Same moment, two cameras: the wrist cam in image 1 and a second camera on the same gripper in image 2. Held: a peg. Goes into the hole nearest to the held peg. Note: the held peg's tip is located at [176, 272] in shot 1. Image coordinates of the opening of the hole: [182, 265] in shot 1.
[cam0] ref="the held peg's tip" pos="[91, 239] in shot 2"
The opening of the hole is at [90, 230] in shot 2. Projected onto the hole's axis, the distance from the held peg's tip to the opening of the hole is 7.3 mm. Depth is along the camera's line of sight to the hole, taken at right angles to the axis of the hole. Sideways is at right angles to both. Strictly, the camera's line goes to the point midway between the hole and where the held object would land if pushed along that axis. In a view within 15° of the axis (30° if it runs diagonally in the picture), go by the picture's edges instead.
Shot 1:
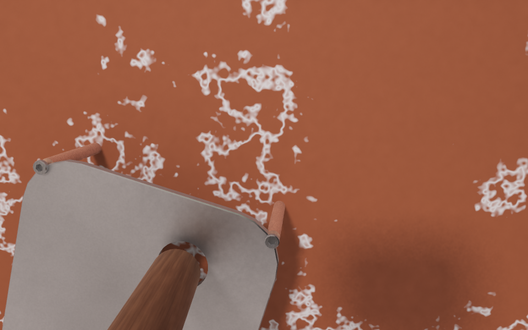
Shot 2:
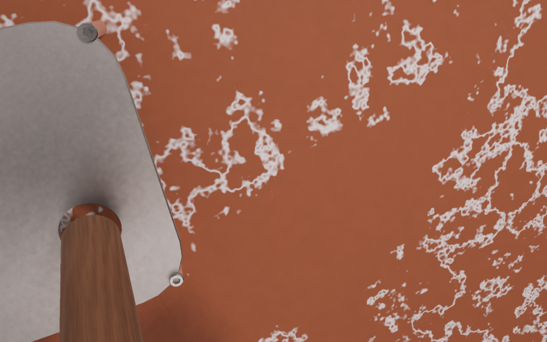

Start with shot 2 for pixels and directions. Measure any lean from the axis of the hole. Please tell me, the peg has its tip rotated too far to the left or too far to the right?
Too far to the left.

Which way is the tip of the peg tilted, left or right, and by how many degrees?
Left, 8 degrees

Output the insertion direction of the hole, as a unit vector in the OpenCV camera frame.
[-0.29, -0.33, 0.90]

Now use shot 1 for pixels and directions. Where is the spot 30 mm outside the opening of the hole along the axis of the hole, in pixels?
[151, 313]

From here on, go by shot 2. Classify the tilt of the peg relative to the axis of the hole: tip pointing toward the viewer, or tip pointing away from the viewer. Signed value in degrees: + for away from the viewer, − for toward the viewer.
-1

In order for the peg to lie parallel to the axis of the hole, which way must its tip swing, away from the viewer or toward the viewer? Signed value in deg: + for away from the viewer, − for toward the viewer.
1

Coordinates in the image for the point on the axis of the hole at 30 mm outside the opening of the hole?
[79, 284]

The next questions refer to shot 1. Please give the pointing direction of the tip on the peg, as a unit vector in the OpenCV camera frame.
[-0.02, -0.13, 0.99]

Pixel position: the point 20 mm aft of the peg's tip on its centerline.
[162, 299]

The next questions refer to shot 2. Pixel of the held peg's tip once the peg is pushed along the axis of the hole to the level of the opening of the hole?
[93, 228]

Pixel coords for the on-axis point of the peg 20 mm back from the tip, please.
[95, 277]

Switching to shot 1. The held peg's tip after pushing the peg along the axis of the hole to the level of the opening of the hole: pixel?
[182, 262]

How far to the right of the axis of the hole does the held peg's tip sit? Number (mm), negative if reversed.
-0.6

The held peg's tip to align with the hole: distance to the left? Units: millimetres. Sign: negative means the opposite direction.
-0.6
